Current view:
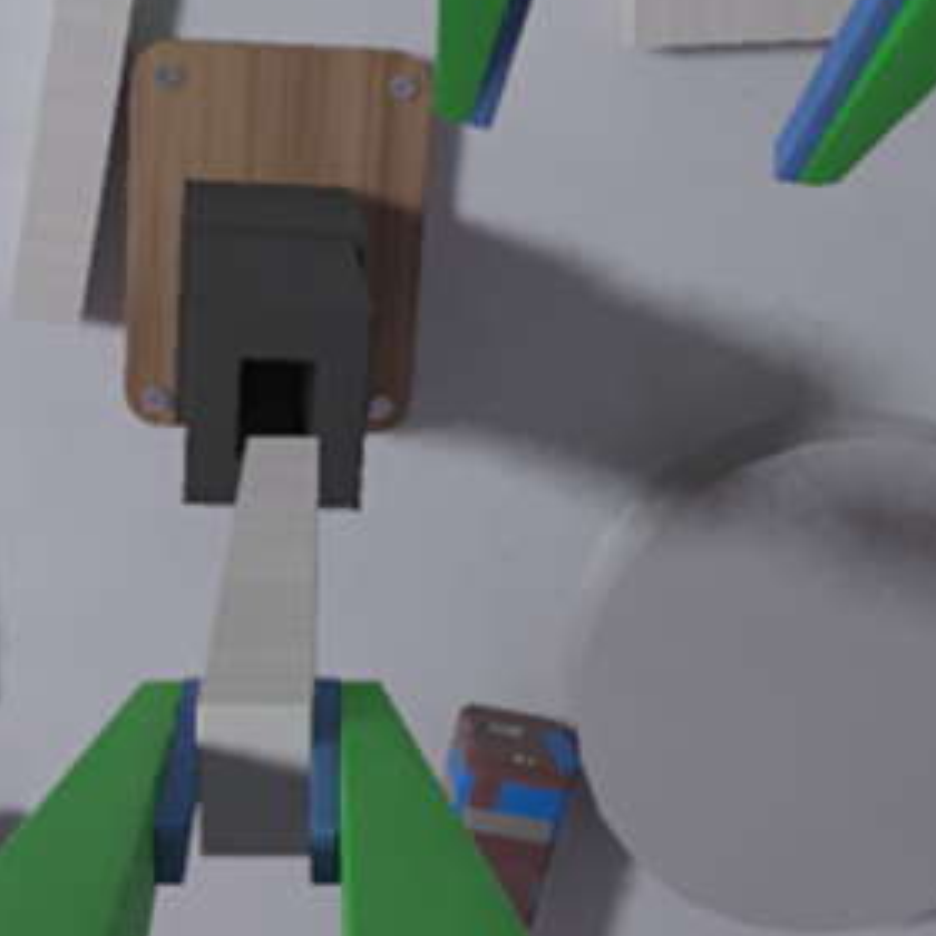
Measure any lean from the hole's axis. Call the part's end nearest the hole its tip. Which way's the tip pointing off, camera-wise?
Away from the camera.

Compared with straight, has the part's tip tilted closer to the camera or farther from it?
Farther from the camera.

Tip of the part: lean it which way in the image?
Left

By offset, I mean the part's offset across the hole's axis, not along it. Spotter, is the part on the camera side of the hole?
No

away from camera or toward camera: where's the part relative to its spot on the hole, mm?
away from camera, 4.0 mm

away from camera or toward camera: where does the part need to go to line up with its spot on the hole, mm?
toward camera, 4.0 mm
